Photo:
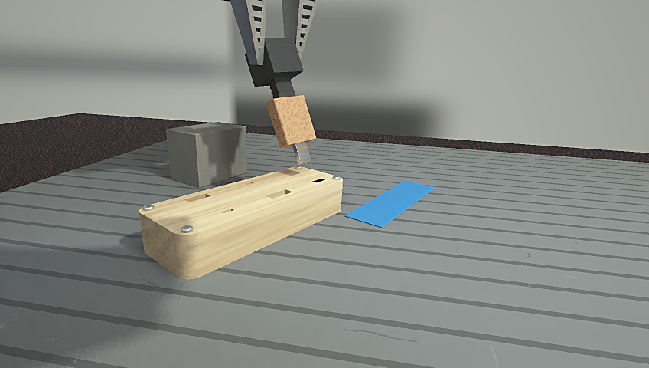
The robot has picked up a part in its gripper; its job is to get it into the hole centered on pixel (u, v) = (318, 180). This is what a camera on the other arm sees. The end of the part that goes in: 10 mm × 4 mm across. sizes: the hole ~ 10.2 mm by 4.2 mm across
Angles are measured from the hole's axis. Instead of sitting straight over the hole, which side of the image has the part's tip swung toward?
Right
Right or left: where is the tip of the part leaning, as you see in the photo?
right
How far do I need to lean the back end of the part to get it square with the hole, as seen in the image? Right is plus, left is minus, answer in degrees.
19°
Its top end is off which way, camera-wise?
Away from the camera.
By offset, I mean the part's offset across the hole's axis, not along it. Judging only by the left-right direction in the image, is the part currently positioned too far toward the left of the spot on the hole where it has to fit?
Yes
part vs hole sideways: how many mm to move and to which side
10 mm, right
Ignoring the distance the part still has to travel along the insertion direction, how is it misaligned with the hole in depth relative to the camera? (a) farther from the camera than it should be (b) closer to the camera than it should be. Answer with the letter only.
a
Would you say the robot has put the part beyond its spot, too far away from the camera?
Yes
